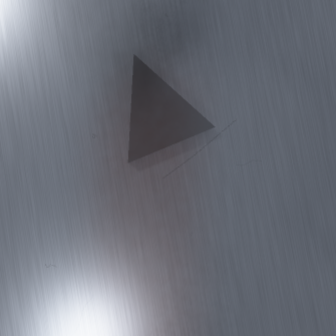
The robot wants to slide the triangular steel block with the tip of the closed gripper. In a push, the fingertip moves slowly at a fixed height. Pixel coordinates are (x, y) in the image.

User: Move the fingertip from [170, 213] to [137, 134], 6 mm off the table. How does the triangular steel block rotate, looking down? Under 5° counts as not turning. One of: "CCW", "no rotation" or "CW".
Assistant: CW

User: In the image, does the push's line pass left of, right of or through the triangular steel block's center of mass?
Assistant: Left of it

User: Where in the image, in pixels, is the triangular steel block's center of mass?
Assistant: [158, 115]

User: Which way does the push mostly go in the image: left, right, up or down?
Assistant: up
